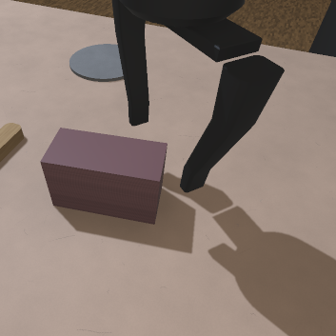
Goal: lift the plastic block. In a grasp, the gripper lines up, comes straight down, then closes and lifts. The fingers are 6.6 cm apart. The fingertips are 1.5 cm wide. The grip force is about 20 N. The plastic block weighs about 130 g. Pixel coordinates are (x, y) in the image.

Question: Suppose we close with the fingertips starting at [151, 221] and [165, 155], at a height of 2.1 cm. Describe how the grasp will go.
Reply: It's held firmly, and lifts cleanly.
